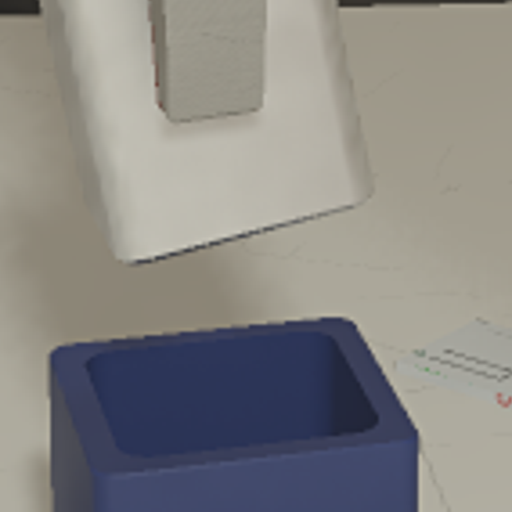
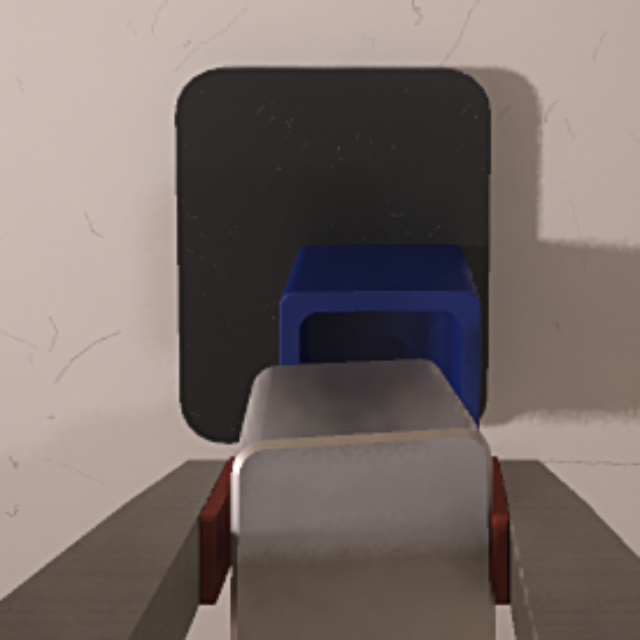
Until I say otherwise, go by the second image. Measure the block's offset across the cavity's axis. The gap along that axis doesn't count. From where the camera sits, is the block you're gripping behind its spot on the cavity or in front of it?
In front
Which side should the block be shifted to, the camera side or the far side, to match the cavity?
The far side, 1.0 mm.
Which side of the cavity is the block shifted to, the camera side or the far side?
The camera side, 1.0 mm.
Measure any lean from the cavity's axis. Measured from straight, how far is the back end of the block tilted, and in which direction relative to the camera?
10°, toward the camera
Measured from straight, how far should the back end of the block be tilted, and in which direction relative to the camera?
10°, away from the camera
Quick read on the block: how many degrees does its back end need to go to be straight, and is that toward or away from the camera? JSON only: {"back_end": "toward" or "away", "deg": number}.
{"back_end": "away", "deg": 10}
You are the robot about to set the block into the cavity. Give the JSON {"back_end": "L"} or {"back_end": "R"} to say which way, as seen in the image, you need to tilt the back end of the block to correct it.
{"back_end": "L"}
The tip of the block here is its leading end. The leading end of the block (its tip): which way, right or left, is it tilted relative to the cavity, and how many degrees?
Left, 5°
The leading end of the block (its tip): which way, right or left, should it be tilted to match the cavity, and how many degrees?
Right, 5°
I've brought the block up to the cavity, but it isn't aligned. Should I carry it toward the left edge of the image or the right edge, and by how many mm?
The right edge, 5.7 mm
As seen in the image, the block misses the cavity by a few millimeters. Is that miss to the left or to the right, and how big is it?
To the left, 5.7 mm
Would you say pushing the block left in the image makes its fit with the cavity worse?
Yes
